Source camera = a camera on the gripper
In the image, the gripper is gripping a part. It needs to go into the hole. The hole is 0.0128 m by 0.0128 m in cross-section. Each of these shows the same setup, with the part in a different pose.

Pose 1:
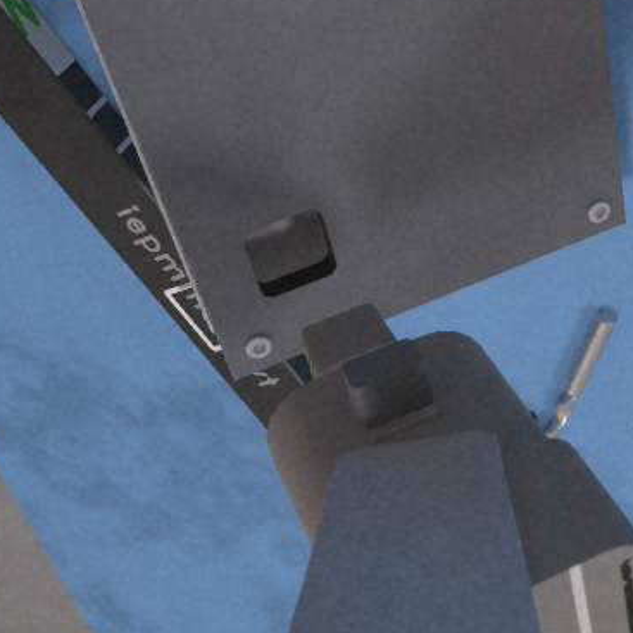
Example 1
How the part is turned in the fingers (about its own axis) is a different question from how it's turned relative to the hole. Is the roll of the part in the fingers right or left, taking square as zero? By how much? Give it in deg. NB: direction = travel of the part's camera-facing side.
0°

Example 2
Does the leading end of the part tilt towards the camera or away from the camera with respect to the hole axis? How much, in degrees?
0°
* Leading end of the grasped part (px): (344, 344)
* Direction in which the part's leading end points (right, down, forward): [-0.42, -0.55, 0.72]

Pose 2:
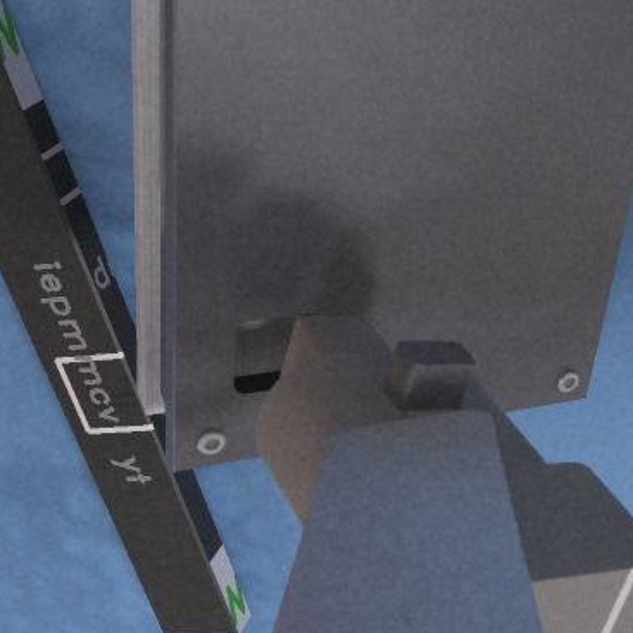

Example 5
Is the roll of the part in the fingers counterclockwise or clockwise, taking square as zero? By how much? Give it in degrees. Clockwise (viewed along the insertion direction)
Clockwise, 30°

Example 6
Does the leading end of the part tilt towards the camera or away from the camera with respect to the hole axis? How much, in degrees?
Towards, 1°
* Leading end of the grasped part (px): (323, 349)
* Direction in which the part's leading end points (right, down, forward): [-0.49, -0.53, 0.69]
